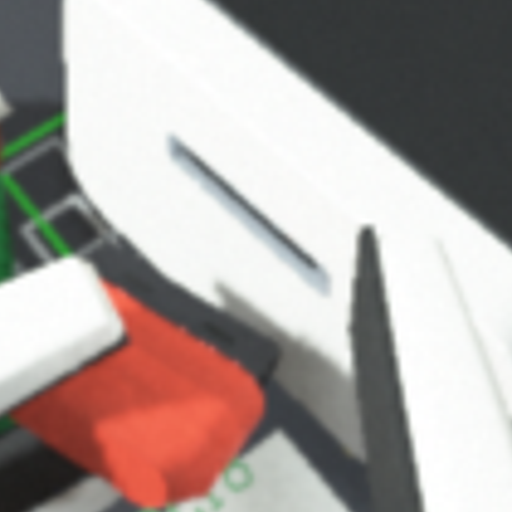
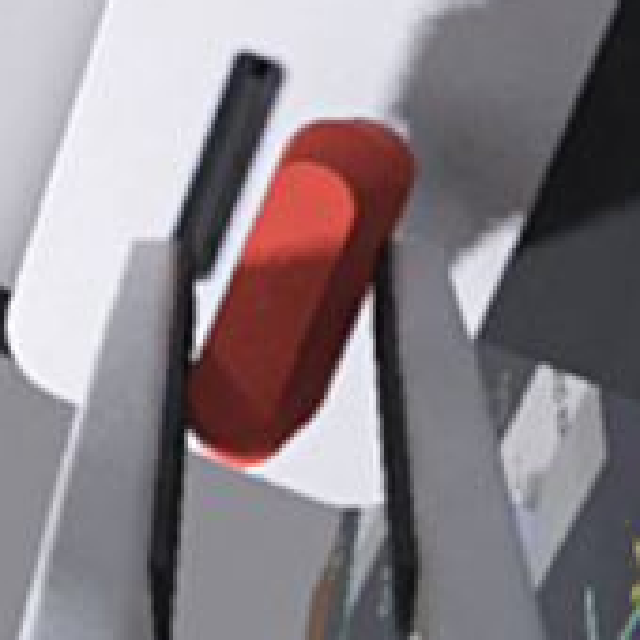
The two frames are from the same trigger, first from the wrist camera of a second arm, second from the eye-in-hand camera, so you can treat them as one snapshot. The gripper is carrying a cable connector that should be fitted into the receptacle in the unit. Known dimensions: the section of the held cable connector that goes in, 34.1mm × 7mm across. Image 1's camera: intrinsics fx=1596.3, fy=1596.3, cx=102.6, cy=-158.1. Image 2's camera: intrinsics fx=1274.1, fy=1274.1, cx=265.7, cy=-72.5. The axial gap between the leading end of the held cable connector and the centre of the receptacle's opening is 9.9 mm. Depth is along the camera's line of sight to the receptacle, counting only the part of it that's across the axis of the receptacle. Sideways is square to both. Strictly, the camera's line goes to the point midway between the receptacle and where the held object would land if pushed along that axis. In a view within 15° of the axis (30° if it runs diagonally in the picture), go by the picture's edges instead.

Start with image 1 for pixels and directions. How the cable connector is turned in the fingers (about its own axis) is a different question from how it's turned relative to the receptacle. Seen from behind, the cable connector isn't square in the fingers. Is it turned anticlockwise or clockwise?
clockwise
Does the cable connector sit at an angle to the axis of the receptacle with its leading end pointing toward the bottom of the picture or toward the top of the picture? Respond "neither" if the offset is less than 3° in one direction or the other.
up
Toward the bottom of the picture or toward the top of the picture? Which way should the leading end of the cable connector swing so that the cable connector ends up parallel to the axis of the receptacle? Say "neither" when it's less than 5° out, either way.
down
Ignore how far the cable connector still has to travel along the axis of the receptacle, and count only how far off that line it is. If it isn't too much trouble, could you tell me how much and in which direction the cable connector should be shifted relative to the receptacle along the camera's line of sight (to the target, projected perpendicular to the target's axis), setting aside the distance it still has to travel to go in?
18.1 mm toward the camera
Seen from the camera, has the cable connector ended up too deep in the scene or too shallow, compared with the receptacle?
Too deep
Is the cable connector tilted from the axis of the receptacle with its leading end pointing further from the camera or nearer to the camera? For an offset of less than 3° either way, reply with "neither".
further
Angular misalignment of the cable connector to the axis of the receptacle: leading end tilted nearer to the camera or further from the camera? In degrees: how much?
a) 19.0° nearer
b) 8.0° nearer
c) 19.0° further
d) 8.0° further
c
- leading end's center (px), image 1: (187, 303)
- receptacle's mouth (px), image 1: (245, 212)
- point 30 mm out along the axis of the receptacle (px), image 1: (103, 332)
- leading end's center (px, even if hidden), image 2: (341, 261)
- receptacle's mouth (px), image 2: (222, 168)
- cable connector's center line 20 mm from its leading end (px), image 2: (300, 282)
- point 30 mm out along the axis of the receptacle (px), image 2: (177, 268)
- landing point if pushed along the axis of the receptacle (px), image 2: (347, 229)
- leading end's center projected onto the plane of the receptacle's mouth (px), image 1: (230, 266)
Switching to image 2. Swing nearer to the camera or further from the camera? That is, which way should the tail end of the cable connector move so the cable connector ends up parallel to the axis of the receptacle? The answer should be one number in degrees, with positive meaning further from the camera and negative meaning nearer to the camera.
+15.4
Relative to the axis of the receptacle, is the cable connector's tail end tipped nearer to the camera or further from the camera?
nearer
